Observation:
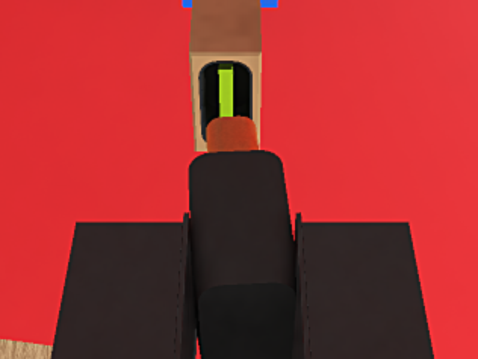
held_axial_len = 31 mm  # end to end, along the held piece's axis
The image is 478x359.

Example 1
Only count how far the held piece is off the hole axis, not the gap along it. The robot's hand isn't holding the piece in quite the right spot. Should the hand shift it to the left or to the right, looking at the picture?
It should shift it to the left.
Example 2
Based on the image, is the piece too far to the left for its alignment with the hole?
No
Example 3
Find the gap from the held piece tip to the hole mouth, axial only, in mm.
15.1 mm
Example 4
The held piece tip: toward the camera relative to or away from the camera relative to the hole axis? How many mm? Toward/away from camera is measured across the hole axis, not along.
toward, 2.8 mm
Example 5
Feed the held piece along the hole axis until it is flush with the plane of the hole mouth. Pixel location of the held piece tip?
[232, 91]
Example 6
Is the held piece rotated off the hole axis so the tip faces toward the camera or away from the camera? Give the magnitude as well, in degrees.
away, 1°
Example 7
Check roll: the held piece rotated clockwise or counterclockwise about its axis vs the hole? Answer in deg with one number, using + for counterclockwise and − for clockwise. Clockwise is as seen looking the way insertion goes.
0
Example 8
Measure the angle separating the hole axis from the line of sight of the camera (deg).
39°
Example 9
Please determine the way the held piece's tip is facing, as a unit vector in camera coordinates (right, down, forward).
[-0.07, -0.77, 0.64]
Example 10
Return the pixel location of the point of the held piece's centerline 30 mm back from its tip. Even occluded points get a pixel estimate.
[246, 330]
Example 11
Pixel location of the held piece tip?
[231, 159]
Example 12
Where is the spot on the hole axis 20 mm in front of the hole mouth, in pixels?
[224, 198]
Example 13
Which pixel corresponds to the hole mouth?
[226, 106]
